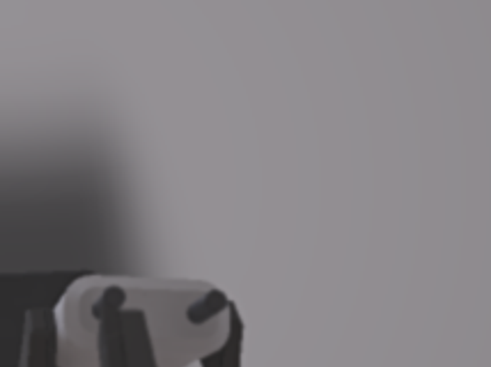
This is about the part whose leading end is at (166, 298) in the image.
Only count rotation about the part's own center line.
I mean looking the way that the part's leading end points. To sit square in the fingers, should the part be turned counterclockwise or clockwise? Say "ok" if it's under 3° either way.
Clockwise
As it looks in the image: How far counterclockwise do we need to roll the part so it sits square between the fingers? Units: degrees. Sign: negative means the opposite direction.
5
